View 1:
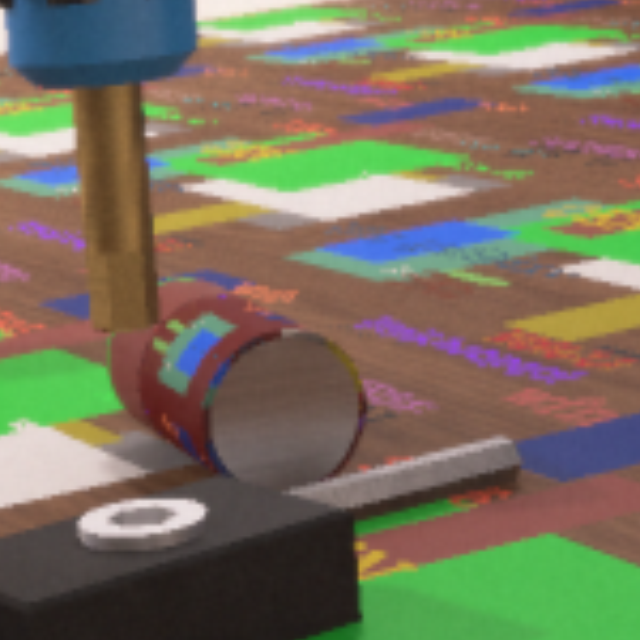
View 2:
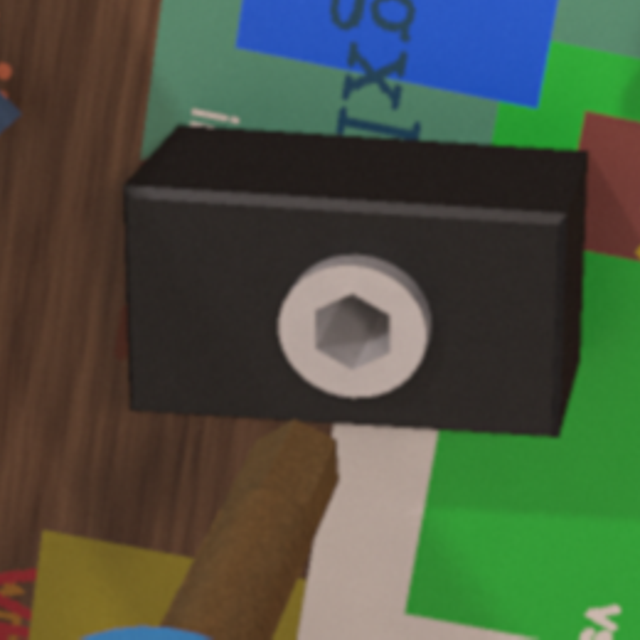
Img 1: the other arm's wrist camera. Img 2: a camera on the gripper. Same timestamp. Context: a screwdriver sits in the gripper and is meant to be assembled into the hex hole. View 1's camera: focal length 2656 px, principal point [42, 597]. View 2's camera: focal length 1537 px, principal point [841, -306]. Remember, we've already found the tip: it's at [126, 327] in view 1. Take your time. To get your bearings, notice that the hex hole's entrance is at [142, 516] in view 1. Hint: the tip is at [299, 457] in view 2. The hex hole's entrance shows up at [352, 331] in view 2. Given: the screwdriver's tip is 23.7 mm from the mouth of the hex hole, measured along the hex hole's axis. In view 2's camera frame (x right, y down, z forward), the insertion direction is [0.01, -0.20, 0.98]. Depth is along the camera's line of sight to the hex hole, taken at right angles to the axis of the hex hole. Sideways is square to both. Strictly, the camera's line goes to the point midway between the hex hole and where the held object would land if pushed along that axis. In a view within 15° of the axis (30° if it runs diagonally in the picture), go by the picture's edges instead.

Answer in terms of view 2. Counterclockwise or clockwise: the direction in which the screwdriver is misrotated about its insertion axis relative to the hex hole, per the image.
counterclockwise
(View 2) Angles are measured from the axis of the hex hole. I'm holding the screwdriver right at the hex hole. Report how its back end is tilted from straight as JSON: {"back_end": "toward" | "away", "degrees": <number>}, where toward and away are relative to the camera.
{"back_end": "toward", "degrees": 2}
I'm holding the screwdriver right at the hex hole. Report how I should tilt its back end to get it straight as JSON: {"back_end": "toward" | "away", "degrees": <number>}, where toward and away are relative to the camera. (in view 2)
{"back_end": "away", "degrees": 2}
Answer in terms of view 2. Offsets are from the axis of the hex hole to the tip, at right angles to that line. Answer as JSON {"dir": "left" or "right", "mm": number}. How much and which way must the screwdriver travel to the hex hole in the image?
{"dir": "left", "mm": 1.1}
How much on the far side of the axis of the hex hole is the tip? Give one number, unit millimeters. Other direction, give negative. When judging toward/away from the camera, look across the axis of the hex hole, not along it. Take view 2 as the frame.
-3.7
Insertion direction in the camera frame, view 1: [0.11, 0.95, 0.30]
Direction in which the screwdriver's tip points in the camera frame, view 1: [0.09, 0.96, 0.27]
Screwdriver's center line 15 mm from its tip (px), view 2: [243, 574]
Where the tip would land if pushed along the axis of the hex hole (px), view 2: [374, 309]
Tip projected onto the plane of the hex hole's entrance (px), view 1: [145, 508]
